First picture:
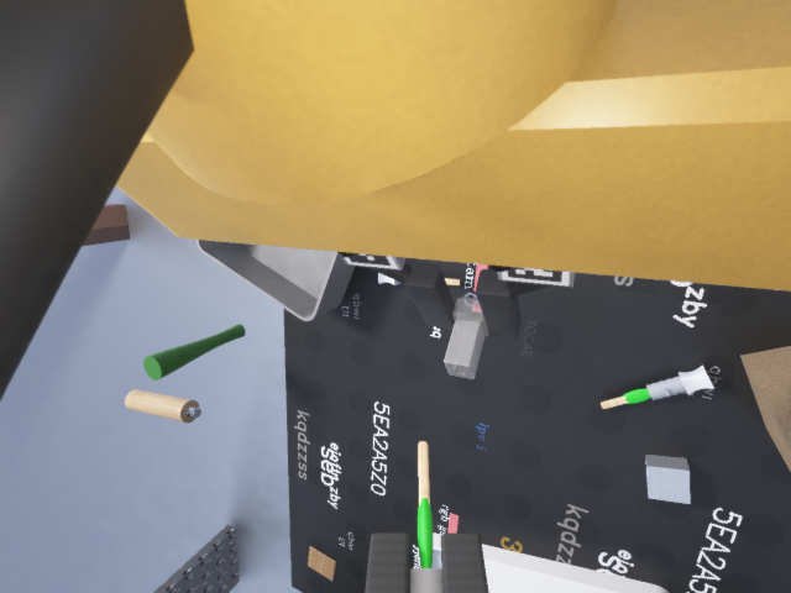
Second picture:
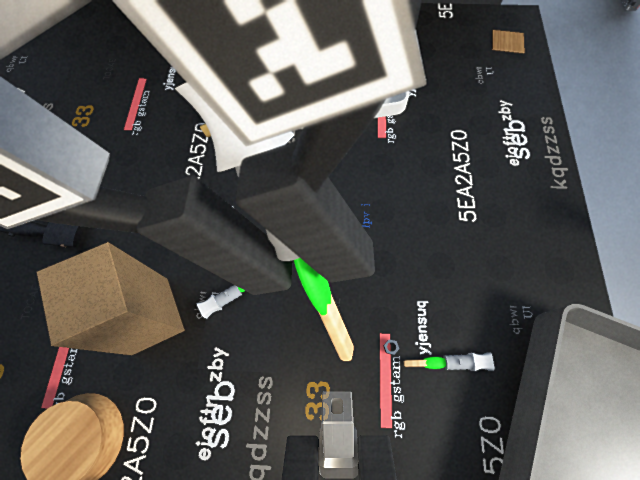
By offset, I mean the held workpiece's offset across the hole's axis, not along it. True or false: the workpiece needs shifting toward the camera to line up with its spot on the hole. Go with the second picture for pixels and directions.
False

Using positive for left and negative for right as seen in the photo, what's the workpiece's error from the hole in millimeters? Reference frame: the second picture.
-2.9 mm

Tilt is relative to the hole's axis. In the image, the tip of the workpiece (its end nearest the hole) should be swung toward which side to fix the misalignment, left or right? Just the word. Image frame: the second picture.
left

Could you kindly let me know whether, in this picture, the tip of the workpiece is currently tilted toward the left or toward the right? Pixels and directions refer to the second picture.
The tip is tilted toward the right.

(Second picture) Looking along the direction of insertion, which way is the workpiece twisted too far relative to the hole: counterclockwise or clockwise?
clockwise
